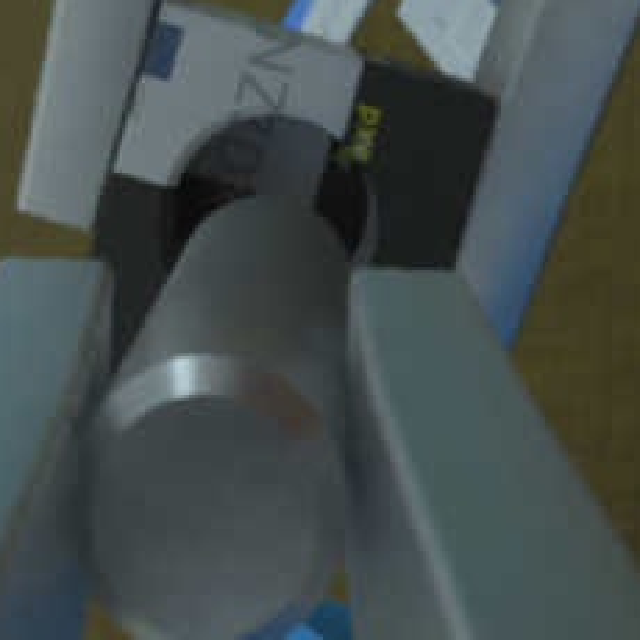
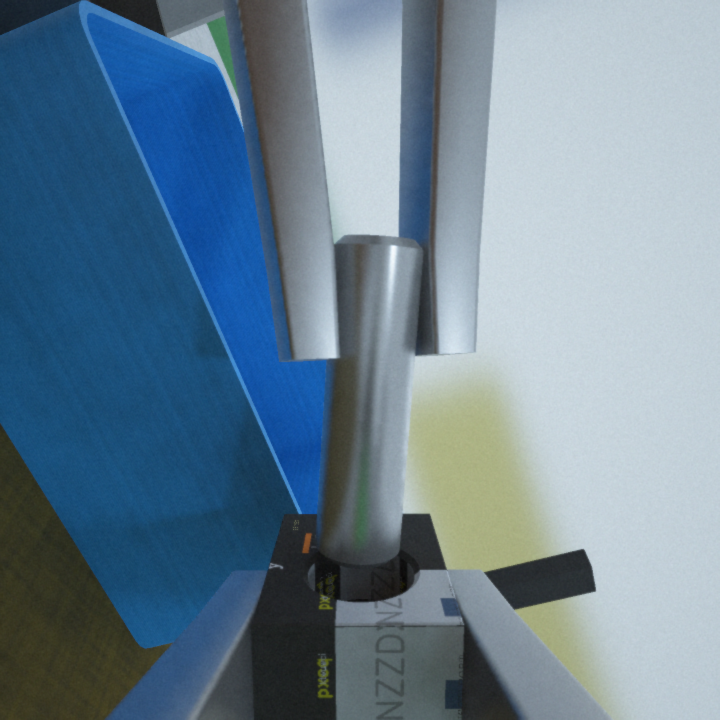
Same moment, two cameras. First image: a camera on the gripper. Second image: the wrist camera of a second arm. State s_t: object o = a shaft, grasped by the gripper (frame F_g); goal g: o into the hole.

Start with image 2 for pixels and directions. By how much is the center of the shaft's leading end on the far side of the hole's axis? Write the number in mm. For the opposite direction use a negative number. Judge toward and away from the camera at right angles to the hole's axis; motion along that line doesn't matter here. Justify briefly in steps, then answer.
Tip at (356,552), hole at (361,569)
Gap along the axis ≈ 0.7 mm
Pushed straight in, it lands at (356,555)
Its miss has a component of 13.7 px farther from the camera
Scale that way ≈ 2.23 px/mm
Offset = 13.7 / 2.23 = 6.1 mm
Final answer: 6.1
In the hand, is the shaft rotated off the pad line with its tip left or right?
Left
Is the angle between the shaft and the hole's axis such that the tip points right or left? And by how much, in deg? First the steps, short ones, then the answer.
Tip at (356,552)
50 mm back along its center line: (372,335)
If it were straight, that would be at (356,335)
The difference has a component of 16.1 px right
At about 4.6 px/mm, that's 16.1 / 4.6 = 3.5 mm
Its tail end leans asin(3.5 / 50) = 4° that way, so its tip points left
Final answer: 4 degrees left
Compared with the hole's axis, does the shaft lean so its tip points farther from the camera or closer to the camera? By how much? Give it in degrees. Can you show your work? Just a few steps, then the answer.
If it were straight, the shaft would be seen about 63° from end-on
It's seen about 64° from end-on
Its tail end leans 64 - 63 = 1° farther from the camera, so its tip points closer to the camera
Final answer: 1 degree closer
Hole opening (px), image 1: (273,224)
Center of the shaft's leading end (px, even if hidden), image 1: (266,283)
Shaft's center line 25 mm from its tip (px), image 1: (251,341)
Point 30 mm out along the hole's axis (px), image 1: (279,282)
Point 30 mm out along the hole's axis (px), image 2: (360,436)
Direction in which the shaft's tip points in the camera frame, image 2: [-0.07, 0.99, 0.13]
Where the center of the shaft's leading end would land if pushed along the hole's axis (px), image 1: (266,282)
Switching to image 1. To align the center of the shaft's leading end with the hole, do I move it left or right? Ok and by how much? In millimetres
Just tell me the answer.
0.8 mm right
